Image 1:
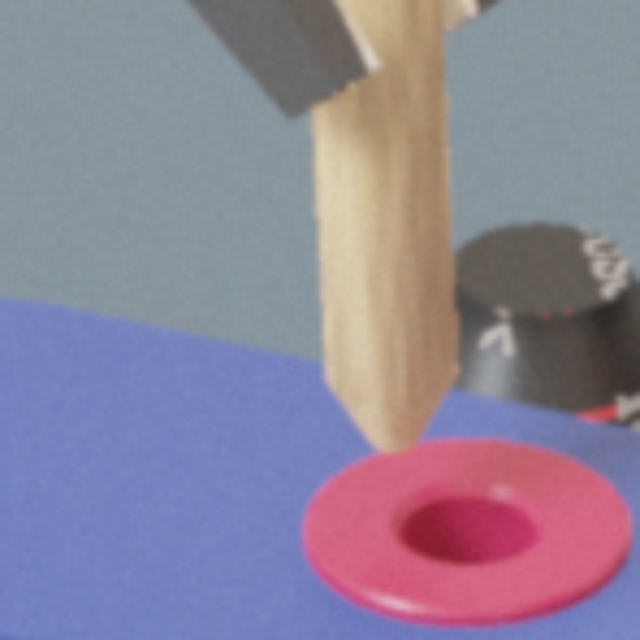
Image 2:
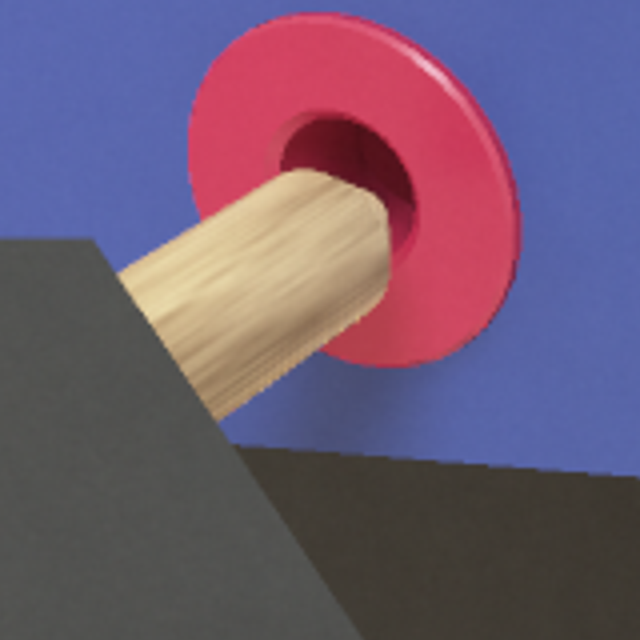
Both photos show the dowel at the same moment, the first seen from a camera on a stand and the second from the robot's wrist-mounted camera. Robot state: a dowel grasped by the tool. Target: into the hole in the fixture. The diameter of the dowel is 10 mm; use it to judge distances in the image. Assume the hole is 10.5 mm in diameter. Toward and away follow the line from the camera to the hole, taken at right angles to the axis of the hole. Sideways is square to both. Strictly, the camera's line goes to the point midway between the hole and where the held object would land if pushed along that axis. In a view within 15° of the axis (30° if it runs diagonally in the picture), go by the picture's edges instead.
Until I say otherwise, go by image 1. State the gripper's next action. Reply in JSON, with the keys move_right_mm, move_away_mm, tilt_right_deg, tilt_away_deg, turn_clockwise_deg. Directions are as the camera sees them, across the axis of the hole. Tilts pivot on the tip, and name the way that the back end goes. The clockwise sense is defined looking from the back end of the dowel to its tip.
{"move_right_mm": 5.6, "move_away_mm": -1.6, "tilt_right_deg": 2, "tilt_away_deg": 0, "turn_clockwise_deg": 0}
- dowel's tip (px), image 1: (395, 440)
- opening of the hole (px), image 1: (468, 522)
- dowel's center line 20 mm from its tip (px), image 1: (384, 212)
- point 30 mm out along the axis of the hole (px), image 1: (468, 181)
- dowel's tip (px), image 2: (363, 216)
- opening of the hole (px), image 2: (339, 194)
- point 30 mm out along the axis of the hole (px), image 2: (84, 359)
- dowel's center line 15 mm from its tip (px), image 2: (244, 295)
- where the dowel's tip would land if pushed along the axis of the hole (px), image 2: (411, 184)
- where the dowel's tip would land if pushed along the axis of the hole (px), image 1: (395, 511)
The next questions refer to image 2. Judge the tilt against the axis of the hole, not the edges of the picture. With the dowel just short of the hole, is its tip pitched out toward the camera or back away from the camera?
Back away from the camera
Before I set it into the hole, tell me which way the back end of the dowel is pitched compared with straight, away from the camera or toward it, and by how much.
Toward the camera by 2°
